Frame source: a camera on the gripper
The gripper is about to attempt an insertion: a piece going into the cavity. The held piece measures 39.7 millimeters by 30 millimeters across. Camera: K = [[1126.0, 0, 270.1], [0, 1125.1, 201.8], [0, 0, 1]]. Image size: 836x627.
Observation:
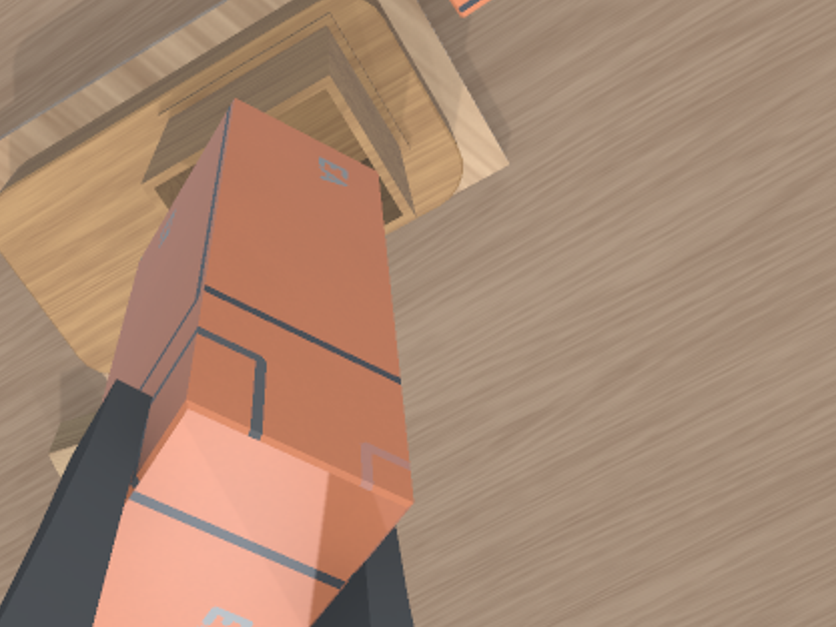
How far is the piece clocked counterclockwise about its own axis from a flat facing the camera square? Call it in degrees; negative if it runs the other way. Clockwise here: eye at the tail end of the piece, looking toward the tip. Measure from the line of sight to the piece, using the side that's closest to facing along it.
-23.7
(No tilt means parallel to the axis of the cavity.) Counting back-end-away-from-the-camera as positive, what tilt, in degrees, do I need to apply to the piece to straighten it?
-7.8 degrees
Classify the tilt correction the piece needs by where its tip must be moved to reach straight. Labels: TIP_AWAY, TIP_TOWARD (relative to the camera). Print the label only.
TIP_AWAY
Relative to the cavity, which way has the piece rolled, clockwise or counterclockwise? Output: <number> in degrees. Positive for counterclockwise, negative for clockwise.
29.3
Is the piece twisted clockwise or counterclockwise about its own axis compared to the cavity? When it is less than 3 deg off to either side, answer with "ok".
Counterclockwise
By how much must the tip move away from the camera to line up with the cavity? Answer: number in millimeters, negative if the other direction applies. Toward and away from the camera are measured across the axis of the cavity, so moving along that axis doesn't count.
2.9
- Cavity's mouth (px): [278, 201]
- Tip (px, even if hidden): [255, 216]
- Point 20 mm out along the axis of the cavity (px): [275, 238]
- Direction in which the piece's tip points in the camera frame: [0.04, -0.47, 0.88]
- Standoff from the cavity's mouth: 17.0 mm
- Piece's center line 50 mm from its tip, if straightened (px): [239, 337]
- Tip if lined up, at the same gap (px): [276, 232]
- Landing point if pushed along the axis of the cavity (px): [259, 186]
